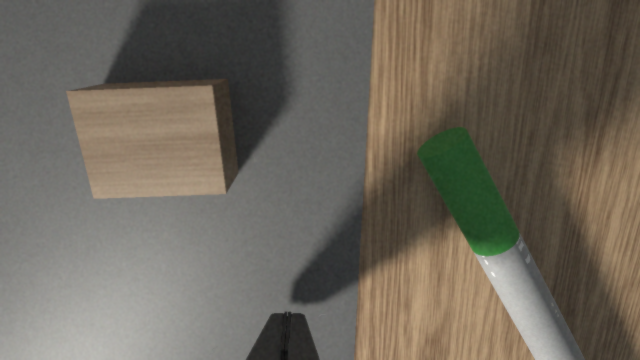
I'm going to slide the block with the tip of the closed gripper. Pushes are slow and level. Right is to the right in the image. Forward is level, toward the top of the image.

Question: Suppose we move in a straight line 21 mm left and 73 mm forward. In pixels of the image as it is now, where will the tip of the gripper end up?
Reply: [214, 125]

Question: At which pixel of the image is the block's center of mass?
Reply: [162, 137]

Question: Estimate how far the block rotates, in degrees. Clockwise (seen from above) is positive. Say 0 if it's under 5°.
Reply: -35
